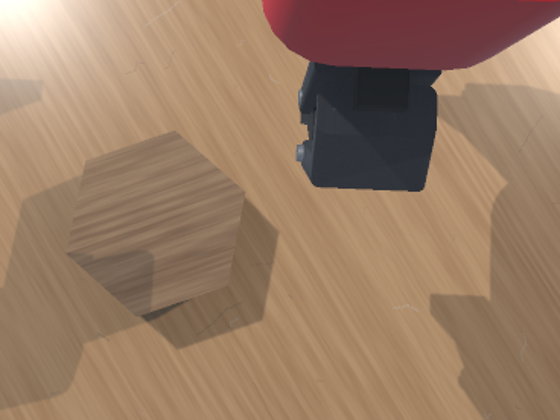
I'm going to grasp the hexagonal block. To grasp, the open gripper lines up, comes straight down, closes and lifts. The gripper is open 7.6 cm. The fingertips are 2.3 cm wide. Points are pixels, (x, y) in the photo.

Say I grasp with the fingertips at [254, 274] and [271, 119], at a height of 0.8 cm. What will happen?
A finger hits the hexagonal block on the way in.
